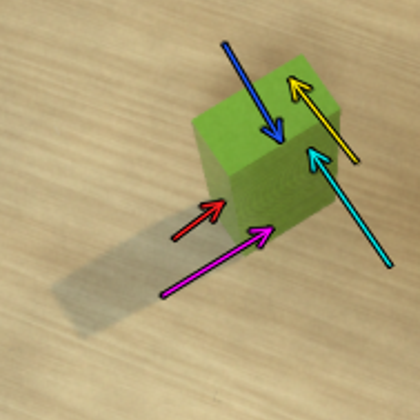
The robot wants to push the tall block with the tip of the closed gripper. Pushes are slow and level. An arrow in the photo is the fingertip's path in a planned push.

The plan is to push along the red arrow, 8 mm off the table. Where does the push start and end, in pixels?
From [174, 238] to [221, 202]

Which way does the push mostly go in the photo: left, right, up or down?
right

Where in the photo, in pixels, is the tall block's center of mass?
[270, 164]

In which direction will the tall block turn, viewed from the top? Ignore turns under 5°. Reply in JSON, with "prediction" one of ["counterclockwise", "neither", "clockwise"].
{"prediction": "clockwise"}
